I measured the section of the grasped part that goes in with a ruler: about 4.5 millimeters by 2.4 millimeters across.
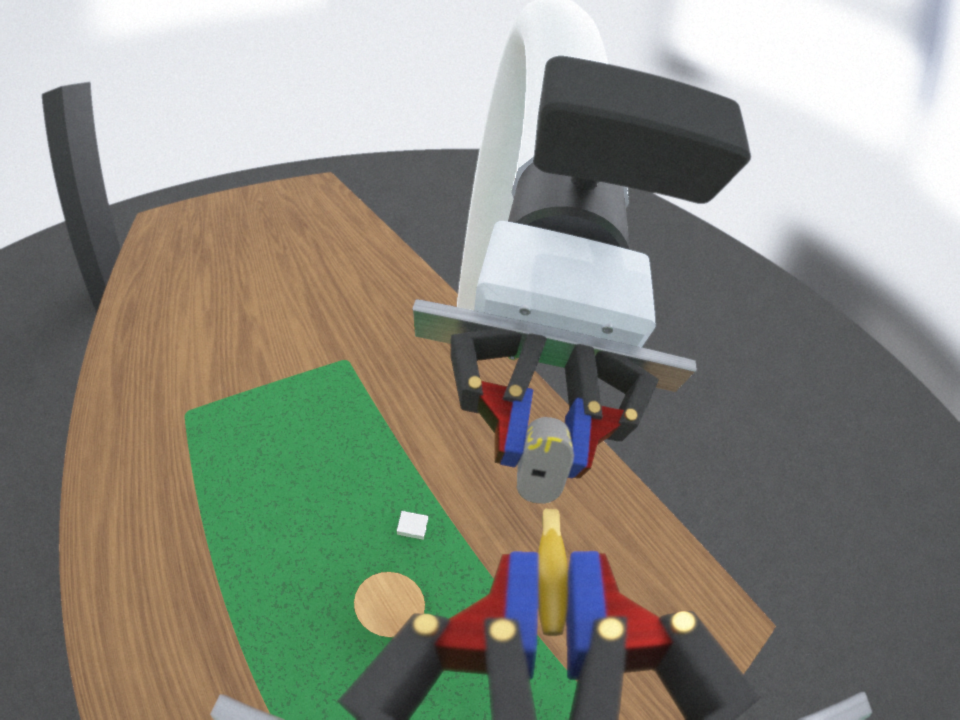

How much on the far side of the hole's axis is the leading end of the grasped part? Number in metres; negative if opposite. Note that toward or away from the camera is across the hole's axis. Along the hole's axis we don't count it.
-0.0017
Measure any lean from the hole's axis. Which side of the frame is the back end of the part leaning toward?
Left
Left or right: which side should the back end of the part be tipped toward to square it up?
Right
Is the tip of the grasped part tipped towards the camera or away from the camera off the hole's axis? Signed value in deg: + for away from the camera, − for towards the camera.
-8
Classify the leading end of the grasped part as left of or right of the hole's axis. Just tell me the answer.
right
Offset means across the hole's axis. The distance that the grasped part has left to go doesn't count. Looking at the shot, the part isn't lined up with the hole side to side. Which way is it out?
Right
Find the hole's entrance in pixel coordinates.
x=538, y=473
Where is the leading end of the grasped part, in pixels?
x=550, y=510
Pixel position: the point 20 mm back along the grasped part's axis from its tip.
x=552, y=566
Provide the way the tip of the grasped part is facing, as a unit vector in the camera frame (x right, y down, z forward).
[0.11, -0.41, 0.90]
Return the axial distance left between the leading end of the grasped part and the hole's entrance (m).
0.0233
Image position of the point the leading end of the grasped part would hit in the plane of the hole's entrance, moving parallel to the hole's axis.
x=547, y=468
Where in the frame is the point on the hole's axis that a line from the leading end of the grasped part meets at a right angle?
x=540, y=516
